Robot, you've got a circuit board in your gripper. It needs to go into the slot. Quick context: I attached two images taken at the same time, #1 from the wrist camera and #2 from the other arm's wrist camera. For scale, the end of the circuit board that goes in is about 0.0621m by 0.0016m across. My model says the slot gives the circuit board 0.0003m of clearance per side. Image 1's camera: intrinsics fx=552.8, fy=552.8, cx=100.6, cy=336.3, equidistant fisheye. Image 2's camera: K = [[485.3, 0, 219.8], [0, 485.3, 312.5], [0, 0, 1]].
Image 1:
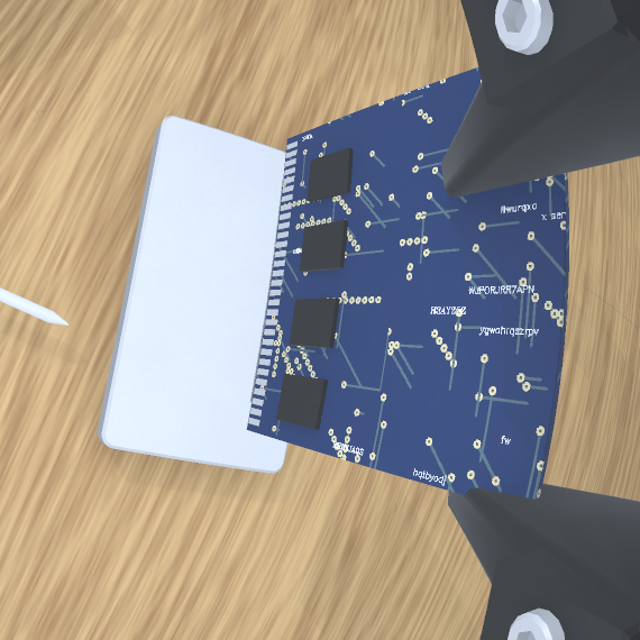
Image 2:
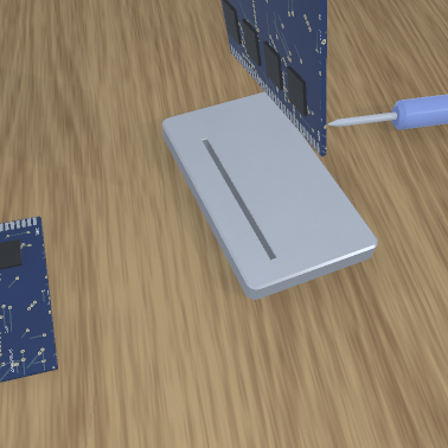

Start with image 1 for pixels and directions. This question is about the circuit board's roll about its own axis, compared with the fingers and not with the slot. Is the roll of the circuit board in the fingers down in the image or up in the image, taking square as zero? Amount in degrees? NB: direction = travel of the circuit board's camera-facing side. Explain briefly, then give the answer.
Across its leading end, its midline runs from (250, 424) to (288, 144)
Square in the fingers, that would run from (271, 424) to (268, 138)
So it's rolled about 11° up in the image
Answer: 11° up
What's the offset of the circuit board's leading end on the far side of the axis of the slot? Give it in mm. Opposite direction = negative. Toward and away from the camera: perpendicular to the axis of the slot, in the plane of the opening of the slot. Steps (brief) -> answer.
Image 1: leading end at (273, 279), slot at (273, 285)
Image 2: leading end at (274, 99), slot at (236, 194)
Let g be the gap along the axis, d the offset away from image 1's camera, and s the offset downward in image 1
s ≈ -1.4 mm
In image 1 it looks 0.5 mm out along the axis: 0.49 g + 0.87 d + 0.01 s = 0.5
In image 2 it looks 30.9 mm out along the axis: 0.68 g - 0.62 d + 0.4 s = 30.9
Solving: g = 30.9 mm, d = -16.8 mm
Answer: -16.8
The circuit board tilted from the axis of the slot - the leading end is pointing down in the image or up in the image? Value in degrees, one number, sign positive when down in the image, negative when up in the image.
-9
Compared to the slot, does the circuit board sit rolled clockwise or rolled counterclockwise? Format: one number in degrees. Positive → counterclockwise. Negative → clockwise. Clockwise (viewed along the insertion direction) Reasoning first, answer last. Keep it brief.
Across its leading end, its midline runs from (250, 424) to (288, 144)
Matched to the slot, that would run from (245, 424) to (293, 147)
So it's rolled about 2° counterclockwise
Answer: +2
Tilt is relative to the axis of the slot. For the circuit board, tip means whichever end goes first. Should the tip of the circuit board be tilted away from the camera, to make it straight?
Yes
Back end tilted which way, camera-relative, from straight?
Away from the camera.
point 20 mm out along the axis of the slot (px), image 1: (312, 273)
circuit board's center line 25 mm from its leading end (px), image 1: (362, 272)
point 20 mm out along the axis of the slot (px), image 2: (239, 152)
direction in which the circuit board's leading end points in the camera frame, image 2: [0.19, 0.45, 0.87]
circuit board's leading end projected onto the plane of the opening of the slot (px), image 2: (264, 169)
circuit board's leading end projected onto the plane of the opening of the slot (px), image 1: (218, 298)
